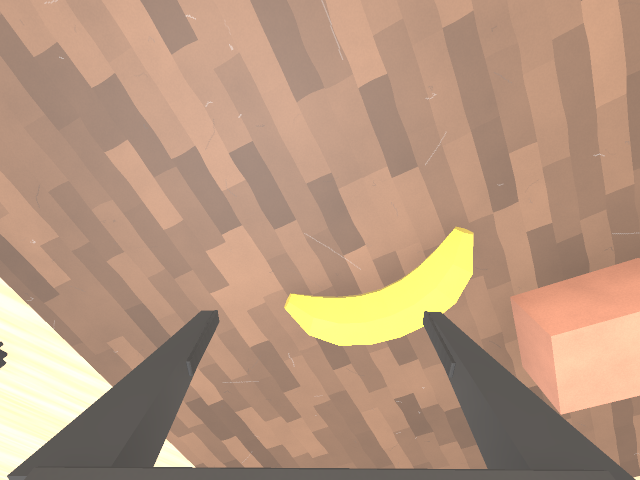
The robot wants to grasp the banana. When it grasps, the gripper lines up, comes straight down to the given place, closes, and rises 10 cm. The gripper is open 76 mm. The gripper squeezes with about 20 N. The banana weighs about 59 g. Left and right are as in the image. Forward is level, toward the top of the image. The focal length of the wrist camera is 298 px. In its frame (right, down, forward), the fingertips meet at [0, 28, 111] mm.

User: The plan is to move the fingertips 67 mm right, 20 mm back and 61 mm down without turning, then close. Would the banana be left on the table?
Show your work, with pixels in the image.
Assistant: Open fingertips: [370, 279] and [500, 279]
Their height above the table: 9 mm
Way in: clear.
The fingers overlap it by 18 mm from their tips.
Width at the pads: 44 mm
Once gripped, the pads press on it about 10° from head-on.
Weight: about 59 g
Center of mass: [386, 302], 27 mm horizontally from the middle of where it's gripped
The pads can hold that.
Answer: No
